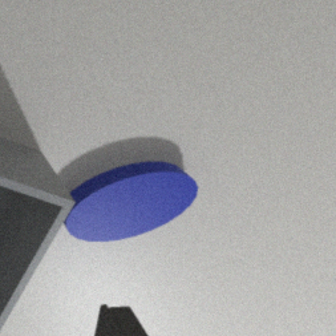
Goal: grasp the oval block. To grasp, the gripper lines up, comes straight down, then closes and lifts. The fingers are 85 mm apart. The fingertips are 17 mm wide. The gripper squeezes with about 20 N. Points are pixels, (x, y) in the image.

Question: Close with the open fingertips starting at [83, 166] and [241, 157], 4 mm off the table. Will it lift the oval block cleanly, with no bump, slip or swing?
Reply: No.
